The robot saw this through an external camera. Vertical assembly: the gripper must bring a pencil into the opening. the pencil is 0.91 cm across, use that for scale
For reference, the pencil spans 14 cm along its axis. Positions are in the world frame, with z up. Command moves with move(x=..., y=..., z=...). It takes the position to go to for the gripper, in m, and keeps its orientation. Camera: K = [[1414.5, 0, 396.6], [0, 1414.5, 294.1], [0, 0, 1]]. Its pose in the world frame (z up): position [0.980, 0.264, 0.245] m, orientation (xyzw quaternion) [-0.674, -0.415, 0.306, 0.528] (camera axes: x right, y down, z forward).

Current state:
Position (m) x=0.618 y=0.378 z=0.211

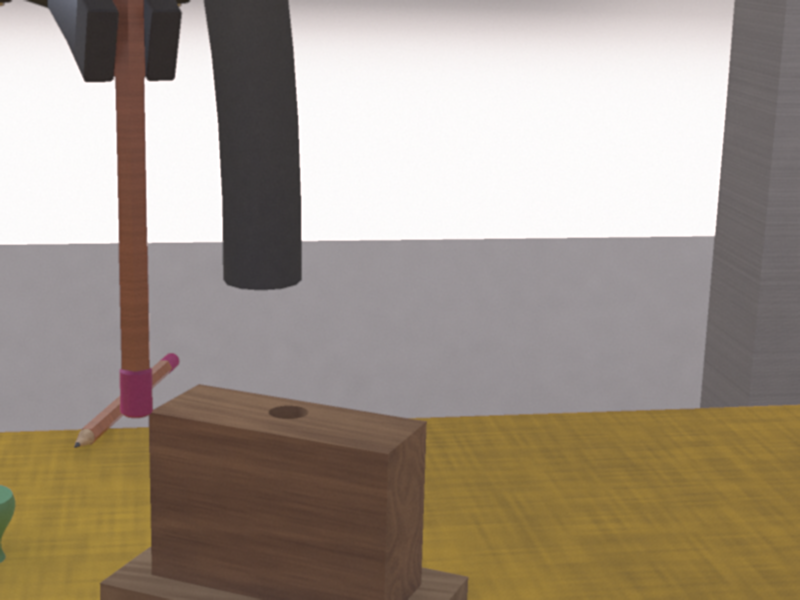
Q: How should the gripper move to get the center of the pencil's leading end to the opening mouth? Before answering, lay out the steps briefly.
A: Now at x=0.618 y=0.378 z=0.211
Move by x=0.008 y=0.043 z=-0.003
x: 0.618 + 0.008 = 0.626
y: 0.378 + 0.043 = 0.421
z: 0.211 - 0.003 = 0.208
So: move(x=0.626, y=0.421, z=0.208)
